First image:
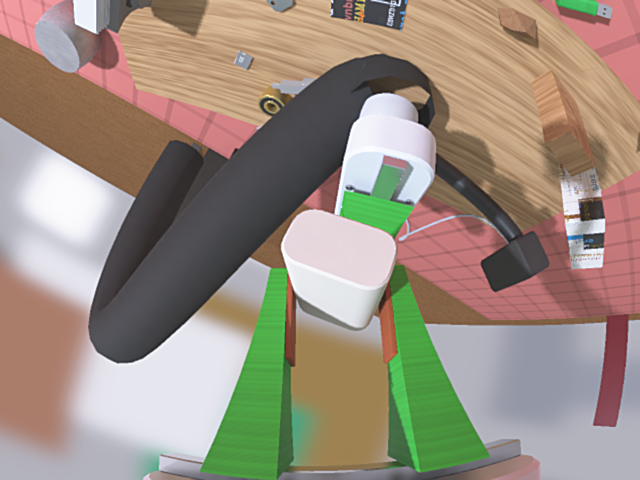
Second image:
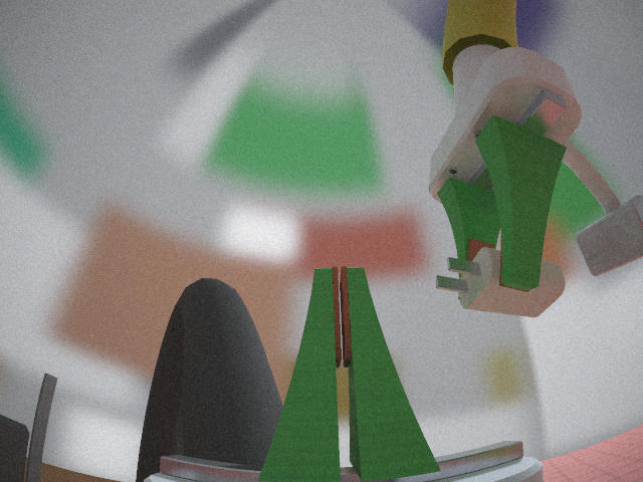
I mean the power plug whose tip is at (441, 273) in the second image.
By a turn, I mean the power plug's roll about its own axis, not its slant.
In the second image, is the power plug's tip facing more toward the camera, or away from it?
Toward
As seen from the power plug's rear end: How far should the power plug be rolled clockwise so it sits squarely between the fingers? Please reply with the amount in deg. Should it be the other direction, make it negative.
-24
